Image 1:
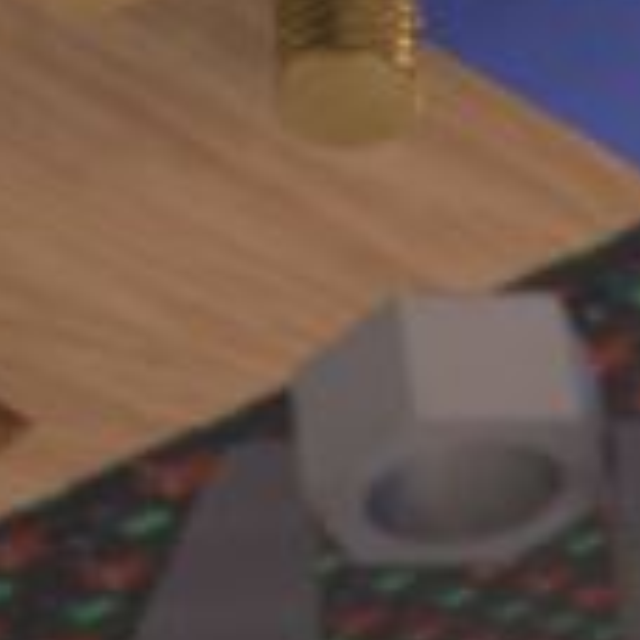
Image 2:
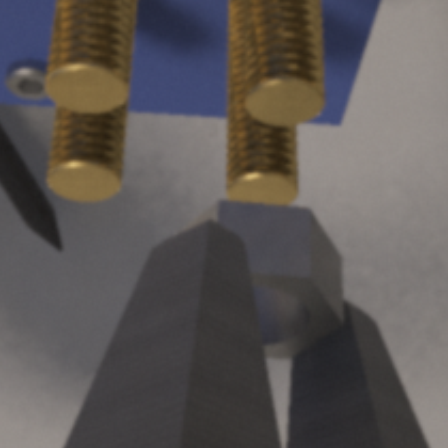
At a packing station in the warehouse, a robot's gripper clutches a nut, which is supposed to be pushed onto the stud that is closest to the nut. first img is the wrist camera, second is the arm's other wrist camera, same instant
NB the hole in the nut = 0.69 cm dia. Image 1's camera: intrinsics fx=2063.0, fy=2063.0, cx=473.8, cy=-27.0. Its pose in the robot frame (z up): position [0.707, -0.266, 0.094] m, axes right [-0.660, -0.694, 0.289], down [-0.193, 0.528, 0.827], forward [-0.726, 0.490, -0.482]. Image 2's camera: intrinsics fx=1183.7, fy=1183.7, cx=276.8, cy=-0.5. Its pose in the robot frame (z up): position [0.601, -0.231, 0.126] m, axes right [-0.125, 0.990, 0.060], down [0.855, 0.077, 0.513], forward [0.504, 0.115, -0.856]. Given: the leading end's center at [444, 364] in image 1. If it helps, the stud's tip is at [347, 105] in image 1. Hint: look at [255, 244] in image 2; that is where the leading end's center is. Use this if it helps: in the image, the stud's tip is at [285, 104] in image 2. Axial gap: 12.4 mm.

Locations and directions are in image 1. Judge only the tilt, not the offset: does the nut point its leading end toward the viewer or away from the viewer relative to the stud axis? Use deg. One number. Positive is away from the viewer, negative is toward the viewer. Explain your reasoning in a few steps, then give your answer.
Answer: If it were straight, the nut would be seen about 57° from end-on
It's seen about 59° from end-on
Its tail end leans 59 - 57 = 2° away from the viewer, so its leading end points toward the viewer
=> -2

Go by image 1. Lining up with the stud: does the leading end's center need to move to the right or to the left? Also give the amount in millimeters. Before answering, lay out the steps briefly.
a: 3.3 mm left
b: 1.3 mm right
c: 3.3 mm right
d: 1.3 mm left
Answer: Leading end at [444, 364], stud at [347, 105]
Gap along the axis ≈ 12.4 mm
Pushed straight on, it lands at [431, 98]
Its miss has a component of 83.5 px to the right
Scale that way ≈ 25.32 px/mm
Offset = 83.5 / 25.32 = 3.3 mm
=> a

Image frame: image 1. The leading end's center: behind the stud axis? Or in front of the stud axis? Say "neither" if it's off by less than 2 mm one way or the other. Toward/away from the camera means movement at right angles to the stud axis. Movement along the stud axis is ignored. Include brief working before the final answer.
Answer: Image 1: leading end at [444, 364], stud at [347, 105]
Image 2: leading end at [255, 244], stud at [285, 104]
Let g be the gap along the axis, d the offset away from image 1's camera, and s the offset to the right in image 1
s ≈ 3.3 mm
In image 1 it looks 9.2 mm out along the axis: 0.76 g + 0.65 d - 0.02 s = 9.2
In image 2 it looks 8.7 mm out along the axis: 0.82 g - 0.32 d - 0.47 s = 8.7
Solving: g = 12.4 mm, d = -0.2 mm
=> neither

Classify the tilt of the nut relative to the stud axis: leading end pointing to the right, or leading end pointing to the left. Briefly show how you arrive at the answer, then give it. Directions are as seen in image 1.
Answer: Leading end at [444, 364]
10 mm back along its center line: [487, 632]
If it were straight, that would be at [457, 630]
The difference has a component of 30.0 px to the right
At about 31.21 px/mm, that's 30.0 / 31.21 = 1.0 mm
Its tail end leans asin(1.0 / 10) = 6° that way, so its leading end points to the left
=> Left
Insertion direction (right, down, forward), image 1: [-0.05, -0.72, 0.70]
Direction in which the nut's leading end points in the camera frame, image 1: [-0.15, -0.73, 0.67]
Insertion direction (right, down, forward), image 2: [-0.01, -0.77, 0.64]
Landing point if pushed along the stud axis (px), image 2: [254, 84]
